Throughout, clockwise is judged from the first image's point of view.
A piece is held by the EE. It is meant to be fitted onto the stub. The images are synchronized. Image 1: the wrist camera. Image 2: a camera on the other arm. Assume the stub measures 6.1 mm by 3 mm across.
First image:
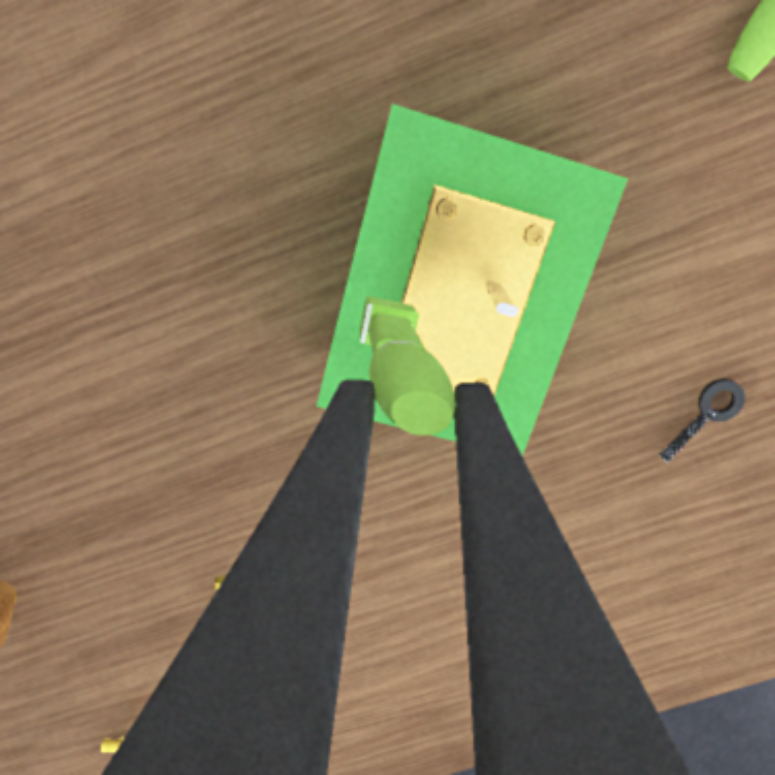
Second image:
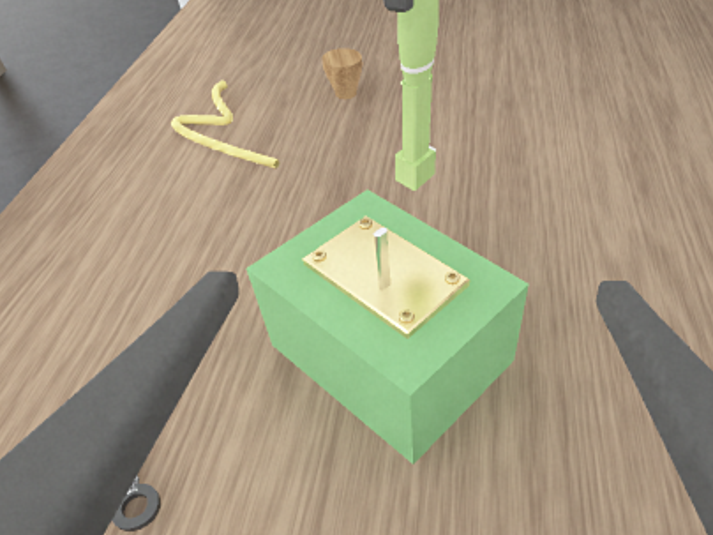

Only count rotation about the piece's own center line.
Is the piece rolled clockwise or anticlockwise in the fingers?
clockwise
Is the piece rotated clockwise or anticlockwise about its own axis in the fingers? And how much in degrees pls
11° clockwise
